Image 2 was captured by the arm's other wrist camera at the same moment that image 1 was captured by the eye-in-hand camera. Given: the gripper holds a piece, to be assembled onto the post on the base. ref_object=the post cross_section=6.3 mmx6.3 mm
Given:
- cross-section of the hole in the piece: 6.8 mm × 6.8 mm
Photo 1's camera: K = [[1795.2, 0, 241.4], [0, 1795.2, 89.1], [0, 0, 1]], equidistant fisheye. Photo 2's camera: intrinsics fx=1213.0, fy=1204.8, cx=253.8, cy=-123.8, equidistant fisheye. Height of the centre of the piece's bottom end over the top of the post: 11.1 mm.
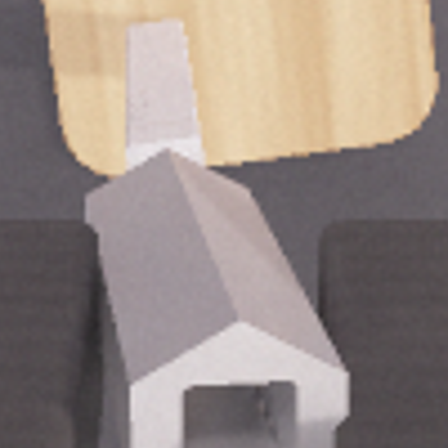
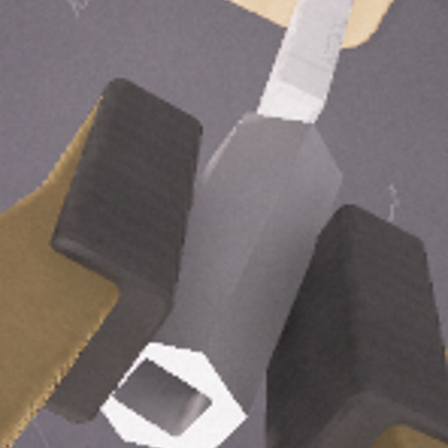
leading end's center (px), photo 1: [167, 236]
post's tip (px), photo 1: [168, 181]
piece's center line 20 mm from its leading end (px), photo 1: [200, 329]
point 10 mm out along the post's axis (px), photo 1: [170, 216]
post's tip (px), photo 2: [288, 114]
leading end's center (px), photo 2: [278, 165]
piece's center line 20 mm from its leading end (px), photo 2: [223, 276]
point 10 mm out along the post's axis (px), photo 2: [271, 164]
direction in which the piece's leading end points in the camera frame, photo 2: [0.27, -0.32, 0.91]
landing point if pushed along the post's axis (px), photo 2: [296, 109]
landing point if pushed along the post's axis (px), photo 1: [164, 195]
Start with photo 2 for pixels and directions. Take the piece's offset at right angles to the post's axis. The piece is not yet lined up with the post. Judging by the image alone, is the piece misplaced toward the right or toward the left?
Toward the right
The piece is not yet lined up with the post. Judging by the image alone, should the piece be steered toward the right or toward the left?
Toward the left
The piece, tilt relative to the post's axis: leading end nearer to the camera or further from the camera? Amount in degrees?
2.0 degrees further
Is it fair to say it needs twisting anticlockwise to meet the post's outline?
Yes
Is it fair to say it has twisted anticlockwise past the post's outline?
No
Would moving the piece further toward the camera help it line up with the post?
No
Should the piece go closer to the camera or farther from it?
Farther
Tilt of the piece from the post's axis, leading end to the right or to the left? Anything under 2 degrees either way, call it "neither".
right
